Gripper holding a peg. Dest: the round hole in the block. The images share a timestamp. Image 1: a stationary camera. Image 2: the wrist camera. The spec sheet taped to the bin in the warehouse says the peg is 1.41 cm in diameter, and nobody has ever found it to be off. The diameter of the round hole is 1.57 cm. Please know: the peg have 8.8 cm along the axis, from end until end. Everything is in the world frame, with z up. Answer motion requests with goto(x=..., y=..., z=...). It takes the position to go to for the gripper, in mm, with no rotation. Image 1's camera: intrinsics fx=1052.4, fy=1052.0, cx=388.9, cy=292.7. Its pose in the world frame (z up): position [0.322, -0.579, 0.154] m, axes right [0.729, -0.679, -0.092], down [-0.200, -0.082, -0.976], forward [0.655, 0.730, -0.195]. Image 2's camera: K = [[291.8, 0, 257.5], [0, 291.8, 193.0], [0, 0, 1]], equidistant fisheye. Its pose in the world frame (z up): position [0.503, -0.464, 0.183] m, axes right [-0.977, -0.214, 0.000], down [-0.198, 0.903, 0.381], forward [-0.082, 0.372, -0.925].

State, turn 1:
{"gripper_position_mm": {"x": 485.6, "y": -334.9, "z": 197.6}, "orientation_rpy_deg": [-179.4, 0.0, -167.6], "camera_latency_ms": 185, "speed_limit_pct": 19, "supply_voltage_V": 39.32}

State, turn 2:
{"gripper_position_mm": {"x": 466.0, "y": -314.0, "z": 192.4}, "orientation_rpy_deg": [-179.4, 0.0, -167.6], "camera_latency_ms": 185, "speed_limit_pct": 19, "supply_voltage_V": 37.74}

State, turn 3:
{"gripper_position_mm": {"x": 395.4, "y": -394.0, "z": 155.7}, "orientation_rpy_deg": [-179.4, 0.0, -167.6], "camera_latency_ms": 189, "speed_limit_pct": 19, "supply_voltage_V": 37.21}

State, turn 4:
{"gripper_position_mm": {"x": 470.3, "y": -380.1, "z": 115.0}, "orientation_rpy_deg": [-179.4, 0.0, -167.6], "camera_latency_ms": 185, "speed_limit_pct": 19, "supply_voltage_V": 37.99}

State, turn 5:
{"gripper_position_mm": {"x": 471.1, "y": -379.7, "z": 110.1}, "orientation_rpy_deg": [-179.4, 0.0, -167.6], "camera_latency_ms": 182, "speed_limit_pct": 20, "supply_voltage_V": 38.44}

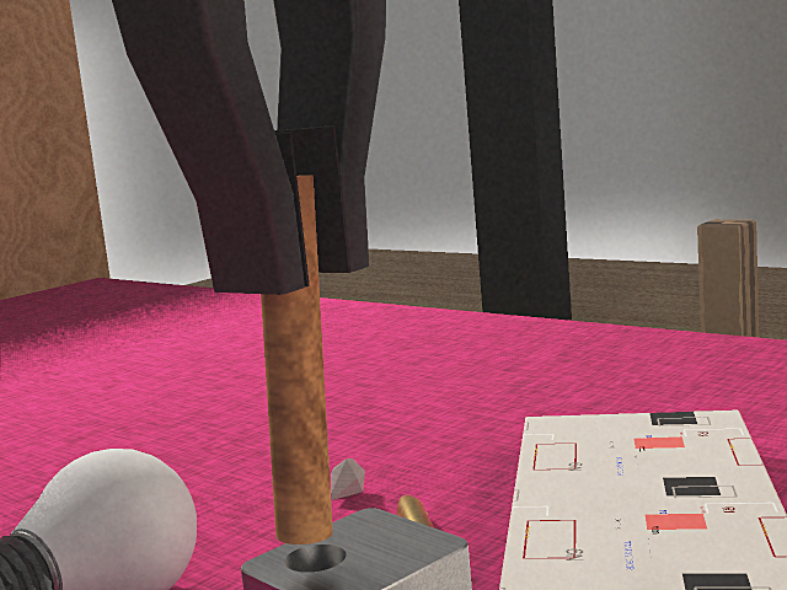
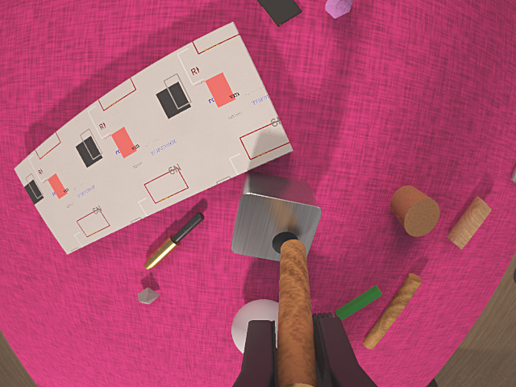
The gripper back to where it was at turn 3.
goto(x=395.4, y=-394.0, z=155.7)

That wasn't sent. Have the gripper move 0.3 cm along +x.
goto(x=474.1, y=-379.7, z=110.1)
